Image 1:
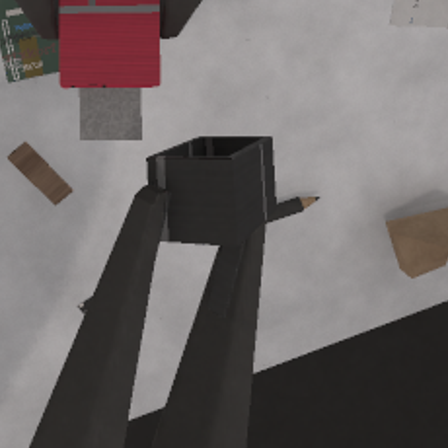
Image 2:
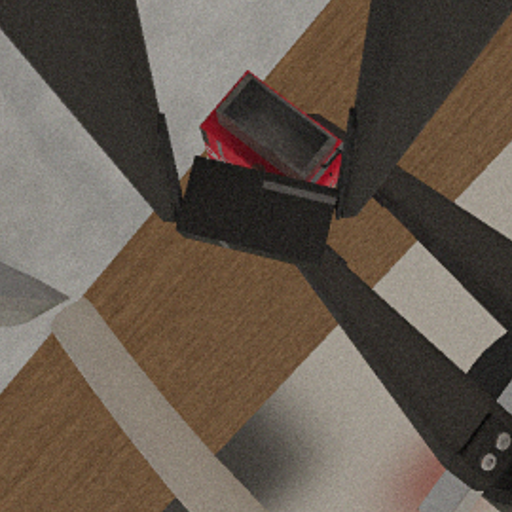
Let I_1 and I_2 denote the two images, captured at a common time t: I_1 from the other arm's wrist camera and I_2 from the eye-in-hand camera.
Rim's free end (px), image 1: (110,131)
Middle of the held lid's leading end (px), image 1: (213,145)
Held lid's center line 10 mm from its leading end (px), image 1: (216,192)
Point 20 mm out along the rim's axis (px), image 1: (111,218)
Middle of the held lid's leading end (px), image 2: (258,219)
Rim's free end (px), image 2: (276,124)
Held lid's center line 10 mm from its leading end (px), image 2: (257,213)
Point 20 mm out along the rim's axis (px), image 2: (277,98)
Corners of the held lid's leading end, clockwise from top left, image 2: (202,169), (333,200), (316,270), (184,237)
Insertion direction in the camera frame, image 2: [0.03, 0.19, 0.98]
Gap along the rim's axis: 1.8 mm
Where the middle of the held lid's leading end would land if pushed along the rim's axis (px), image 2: (258,220)
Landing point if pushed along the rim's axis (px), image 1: (213,137)

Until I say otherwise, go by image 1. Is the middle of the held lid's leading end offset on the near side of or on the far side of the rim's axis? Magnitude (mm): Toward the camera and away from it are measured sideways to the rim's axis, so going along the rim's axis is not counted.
10.7 mm to the near side

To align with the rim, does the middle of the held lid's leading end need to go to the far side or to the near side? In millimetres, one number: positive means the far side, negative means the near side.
10.7

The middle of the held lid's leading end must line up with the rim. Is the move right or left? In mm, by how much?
23.0 mm left

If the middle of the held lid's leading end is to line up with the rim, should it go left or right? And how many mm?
23.0 mm left

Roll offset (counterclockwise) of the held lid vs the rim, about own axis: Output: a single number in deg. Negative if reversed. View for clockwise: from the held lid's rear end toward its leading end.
25.0

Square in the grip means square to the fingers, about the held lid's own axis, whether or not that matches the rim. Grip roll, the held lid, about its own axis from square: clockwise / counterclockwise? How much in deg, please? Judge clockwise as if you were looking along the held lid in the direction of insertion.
15.4 degrees clockwise

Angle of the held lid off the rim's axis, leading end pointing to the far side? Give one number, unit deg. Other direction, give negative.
0.6

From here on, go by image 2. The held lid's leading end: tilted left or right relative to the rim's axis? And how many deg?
0.8 degrees right

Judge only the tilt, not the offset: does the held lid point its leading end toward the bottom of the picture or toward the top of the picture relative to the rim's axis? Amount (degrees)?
2.3 degrees up

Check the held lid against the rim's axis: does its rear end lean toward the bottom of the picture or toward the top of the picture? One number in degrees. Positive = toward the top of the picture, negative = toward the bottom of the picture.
-2.3
